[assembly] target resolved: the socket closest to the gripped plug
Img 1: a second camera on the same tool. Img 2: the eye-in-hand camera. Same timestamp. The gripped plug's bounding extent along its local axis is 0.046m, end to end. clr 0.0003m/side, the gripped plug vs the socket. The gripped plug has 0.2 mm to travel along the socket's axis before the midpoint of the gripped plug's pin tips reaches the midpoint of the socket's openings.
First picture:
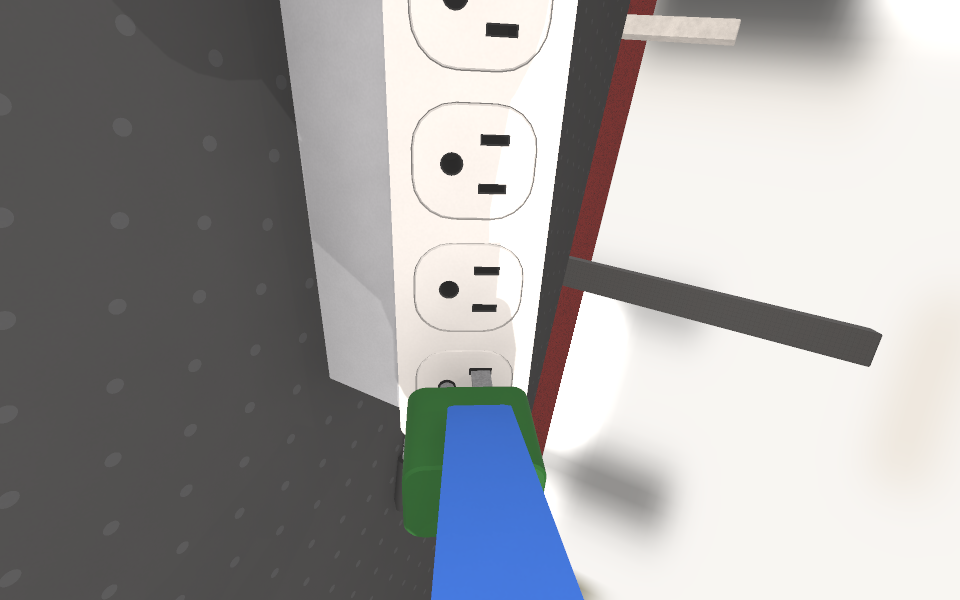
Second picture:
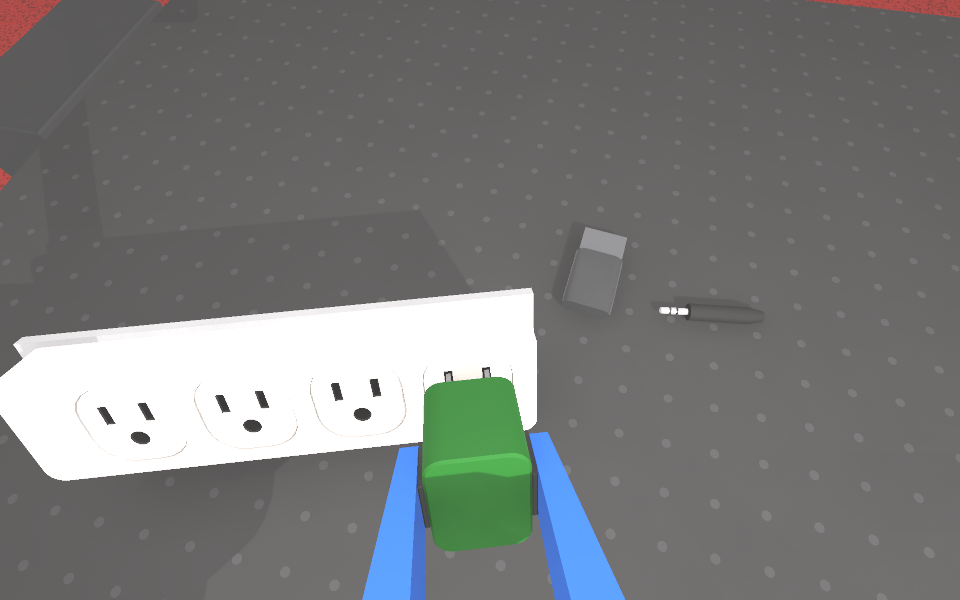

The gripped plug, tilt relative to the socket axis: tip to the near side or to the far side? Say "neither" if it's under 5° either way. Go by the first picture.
neither
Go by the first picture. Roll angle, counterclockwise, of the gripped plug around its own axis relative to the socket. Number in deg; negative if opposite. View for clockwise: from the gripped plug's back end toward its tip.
0
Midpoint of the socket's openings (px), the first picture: [464, 386]
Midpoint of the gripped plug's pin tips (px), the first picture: [464, 386]
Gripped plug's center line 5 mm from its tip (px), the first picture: [465, 396]
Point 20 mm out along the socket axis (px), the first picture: [467, 429]
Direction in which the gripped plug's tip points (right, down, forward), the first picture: [-0.08, -0.50, 0.86]
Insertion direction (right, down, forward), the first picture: [-0.08, -0.50, 0.86]
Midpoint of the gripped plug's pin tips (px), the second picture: [469, 390]
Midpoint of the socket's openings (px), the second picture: [469, 389]
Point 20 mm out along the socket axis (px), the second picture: [473, 433]
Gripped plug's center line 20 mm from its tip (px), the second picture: [473, 433]
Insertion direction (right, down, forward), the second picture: [-0.08, -0.50, 0.86]
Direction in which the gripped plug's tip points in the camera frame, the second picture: [-0.08, -0.50, 0.86]
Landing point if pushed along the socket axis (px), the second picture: [469, 389]
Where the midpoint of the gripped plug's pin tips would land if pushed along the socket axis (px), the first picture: [464, 386]
